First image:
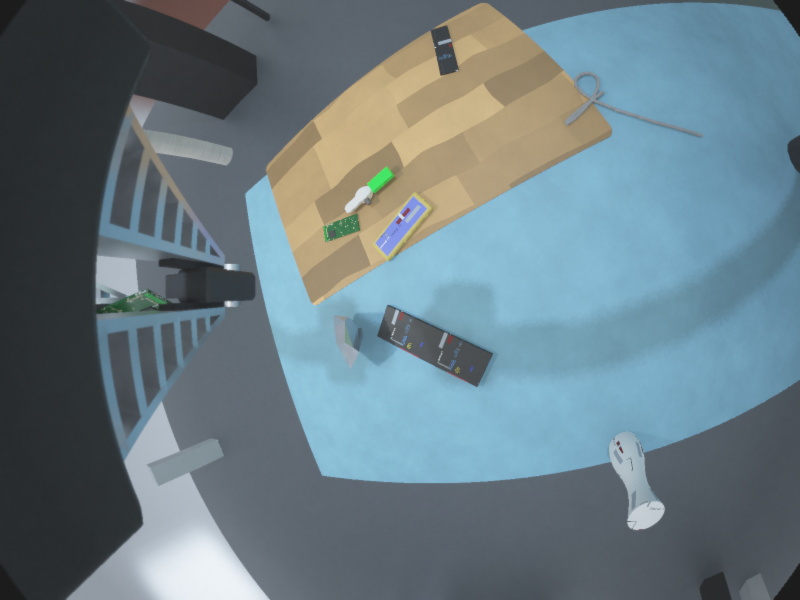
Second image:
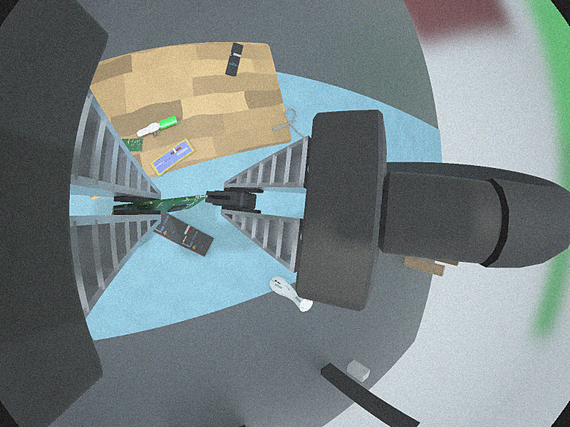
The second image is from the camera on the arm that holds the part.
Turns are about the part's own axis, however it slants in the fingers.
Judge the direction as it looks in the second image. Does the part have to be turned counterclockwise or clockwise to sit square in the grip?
clockwise
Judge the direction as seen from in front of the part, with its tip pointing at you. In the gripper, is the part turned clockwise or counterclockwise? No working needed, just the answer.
clockwise
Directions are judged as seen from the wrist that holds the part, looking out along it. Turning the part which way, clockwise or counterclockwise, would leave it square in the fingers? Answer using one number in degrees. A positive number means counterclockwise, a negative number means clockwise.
-17
